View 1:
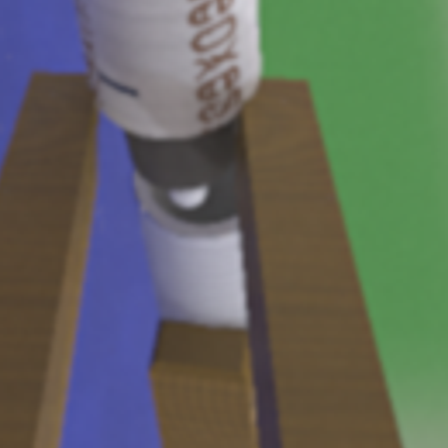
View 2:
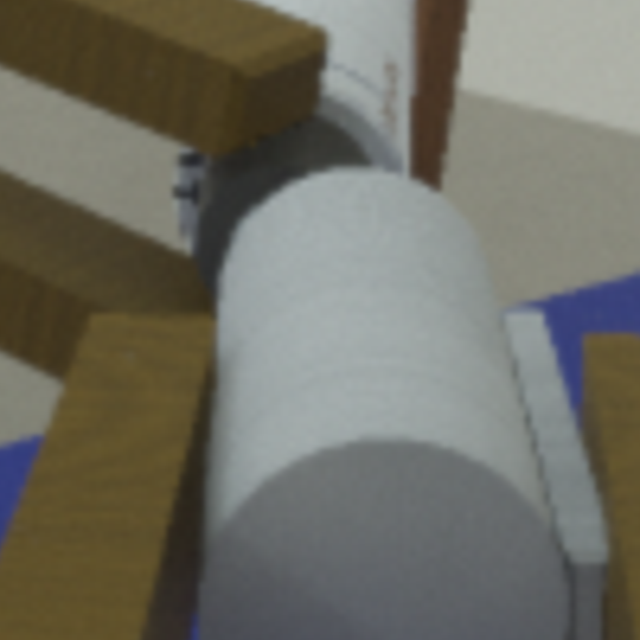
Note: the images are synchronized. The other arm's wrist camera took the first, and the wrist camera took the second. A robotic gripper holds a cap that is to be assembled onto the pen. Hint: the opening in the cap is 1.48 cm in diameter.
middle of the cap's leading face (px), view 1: (205, 171)
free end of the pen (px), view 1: (188, 191)
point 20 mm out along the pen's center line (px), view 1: (199, 286)
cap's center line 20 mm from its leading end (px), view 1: (217, 255)
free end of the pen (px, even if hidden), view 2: (271, 287)
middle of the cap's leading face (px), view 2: (355, 298)
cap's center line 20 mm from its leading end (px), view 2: (366, 413)
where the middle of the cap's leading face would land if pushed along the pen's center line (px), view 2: (357, 278)
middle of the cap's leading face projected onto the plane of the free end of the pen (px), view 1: (203, 150)
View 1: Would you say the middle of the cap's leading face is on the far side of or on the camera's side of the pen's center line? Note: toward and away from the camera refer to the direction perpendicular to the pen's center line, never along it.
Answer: far side
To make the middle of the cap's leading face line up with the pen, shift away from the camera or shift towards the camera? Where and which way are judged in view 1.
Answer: towards
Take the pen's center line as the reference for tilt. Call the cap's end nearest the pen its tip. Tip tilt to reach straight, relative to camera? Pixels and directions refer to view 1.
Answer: 3.3° away from the camera.
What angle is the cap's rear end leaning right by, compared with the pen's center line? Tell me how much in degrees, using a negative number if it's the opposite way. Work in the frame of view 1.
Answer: 1.1
